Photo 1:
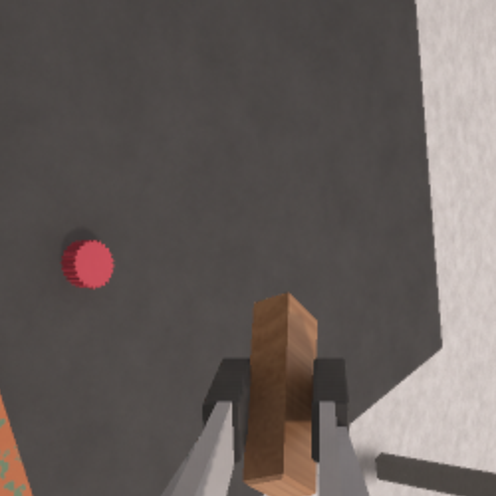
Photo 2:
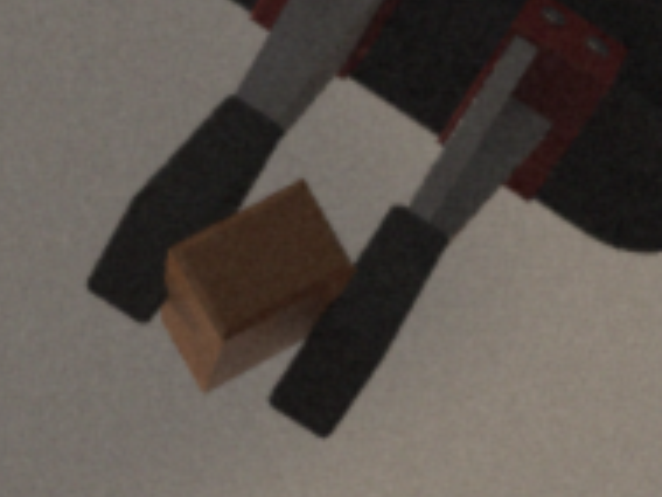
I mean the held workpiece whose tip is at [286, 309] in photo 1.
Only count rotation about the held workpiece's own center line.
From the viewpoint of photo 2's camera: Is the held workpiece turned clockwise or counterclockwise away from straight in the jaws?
clockwise

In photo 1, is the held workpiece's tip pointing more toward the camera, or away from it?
away

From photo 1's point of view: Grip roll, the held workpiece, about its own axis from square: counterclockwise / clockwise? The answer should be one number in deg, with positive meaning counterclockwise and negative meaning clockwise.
28

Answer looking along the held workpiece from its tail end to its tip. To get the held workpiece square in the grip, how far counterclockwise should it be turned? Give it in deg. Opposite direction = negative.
-28

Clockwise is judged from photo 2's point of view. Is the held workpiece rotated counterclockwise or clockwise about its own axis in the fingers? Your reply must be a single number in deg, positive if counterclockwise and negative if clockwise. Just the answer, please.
-28
